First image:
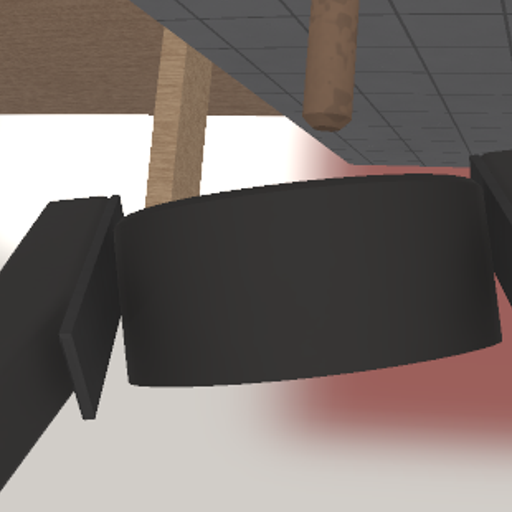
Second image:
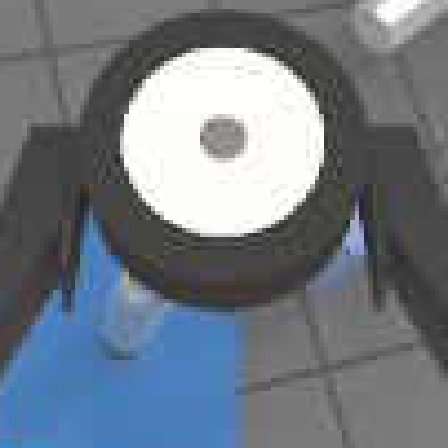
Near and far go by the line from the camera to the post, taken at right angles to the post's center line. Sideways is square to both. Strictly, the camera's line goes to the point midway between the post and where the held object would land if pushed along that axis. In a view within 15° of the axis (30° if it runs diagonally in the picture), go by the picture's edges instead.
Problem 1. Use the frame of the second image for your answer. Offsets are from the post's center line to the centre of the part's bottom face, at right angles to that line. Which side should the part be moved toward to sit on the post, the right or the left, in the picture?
left
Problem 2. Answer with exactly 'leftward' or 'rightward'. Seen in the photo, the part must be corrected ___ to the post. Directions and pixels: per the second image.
leftward
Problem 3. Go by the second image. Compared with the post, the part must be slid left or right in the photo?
Left
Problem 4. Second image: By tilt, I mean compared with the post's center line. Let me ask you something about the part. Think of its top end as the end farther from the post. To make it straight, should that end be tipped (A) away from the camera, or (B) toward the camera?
A
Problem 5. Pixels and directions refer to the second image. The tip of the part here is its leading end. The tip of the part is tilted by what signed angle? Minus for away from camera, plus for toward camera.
-5°
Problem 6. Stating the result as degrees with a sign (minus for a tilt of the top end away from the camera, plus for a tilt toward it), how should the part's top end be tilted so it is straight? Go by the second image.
-5°
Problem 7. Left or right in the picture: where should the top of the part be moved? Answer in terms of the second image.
Right
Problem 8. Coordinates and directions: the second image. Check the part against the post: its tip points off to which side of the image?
Right
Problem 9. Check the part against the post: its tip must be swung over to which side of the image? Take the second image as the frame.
Left
